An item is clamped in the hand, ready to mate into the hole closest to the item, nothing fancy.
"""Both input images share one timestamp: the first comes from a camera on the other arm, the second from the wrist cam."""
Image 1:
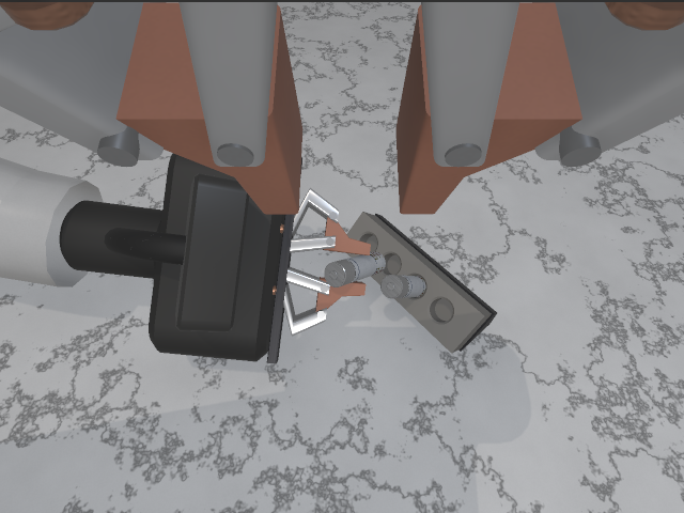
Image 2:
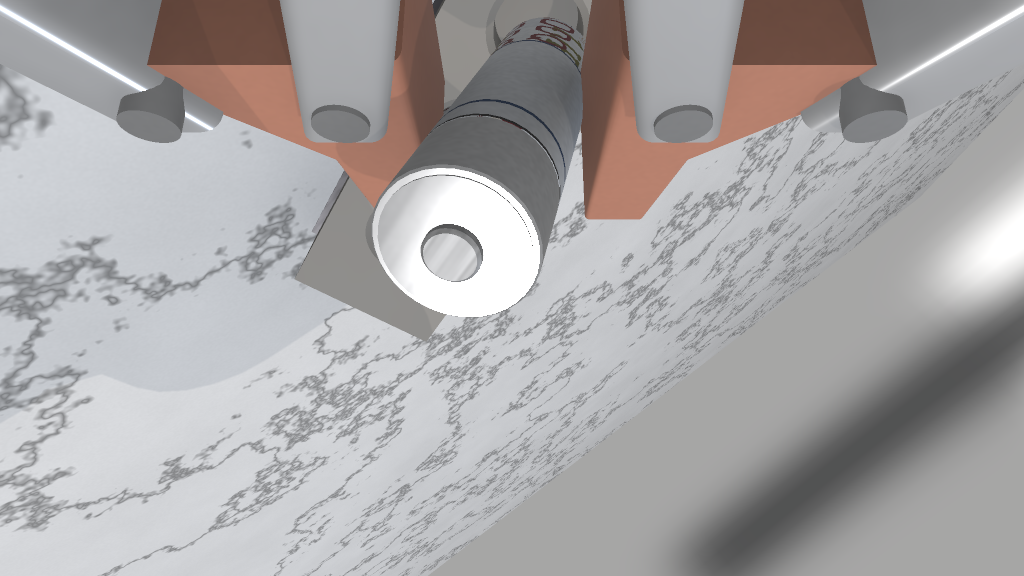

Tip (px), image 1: (376, 262)
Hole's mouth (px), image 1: (389, 264)
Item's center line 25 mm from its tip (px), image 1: (357, 268)
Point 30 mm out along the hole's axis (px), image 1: (370, 262)
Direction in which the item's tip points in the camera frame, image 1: [0.52, -0.12, 0.85]
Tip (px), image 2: (544, 69)
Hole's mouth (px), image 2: (538, 34)
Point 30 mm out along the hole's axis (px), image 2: (546, 89)
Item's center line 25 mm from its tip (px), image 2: (512, 134)
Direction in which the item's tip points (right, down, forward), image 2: [0.19, -0.56, 0.80]
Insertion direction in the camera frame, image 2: [0.00, -0.57, 0.82]
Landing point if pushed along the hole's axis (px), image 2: (539, 33)
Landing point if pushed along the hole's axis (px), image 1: (389, 264)
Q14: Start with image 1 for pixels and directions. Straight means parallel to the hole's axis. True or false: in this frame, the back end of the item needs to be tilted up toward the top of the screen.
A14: True
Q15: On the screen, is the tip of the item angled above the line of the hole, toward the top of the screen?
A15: Yes
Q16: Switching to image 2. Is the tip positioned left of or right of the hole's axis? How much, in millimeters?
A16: 0 mm
